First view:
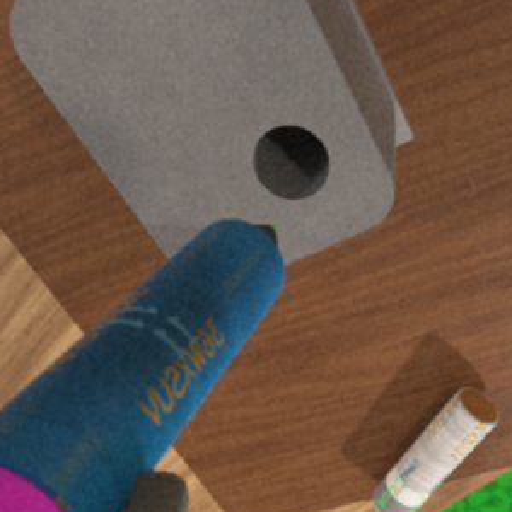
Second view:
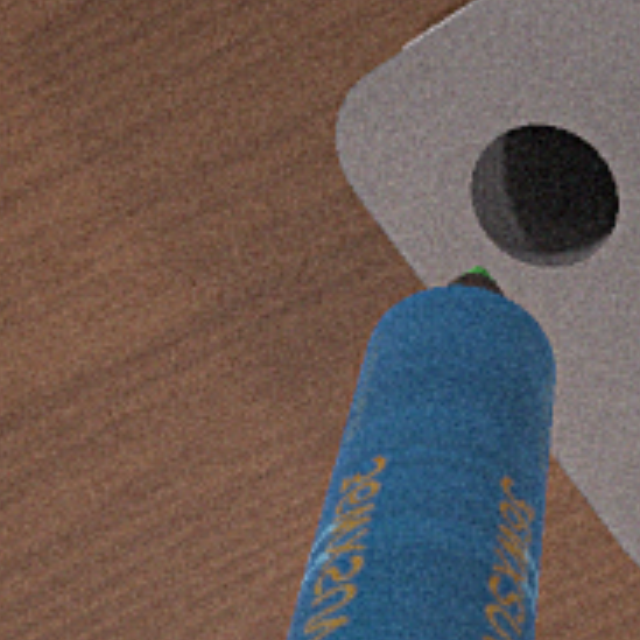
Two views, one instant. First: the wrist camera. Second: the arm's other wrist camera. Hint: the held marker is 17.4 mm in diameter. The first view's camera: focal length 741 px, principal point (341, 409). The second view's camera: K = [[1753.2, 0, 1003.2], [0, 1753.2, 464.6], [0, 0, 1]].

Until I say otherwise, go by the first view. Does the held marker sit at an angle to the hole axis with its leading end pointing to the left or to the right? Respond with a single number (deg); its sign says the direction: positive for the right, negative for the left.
11
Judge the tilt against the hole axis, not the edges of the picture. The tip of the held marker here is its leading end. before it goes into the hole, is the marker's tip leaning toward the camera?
no
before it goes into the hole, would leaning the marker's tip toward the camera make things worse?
no
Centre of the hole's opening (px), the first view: (291, 163)
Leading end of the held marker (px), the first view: (272, 228)
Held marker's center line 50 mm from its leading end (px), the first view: (170, 341)
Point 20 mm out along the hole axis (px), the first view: (280, 203)
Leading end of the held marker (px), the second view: (478, 273)
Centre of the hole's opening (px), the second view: (544, 197)
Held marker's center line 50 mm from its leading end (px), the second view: (432, 536)
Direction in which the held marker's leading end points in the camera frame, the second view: [-0.17, -0.52, 0.84]
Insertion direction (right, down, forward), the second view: [-0.01, -0.40, 0.92]
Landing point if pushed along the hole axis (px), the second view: (546, 198)
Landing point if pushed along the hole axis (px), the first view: (290, 163)
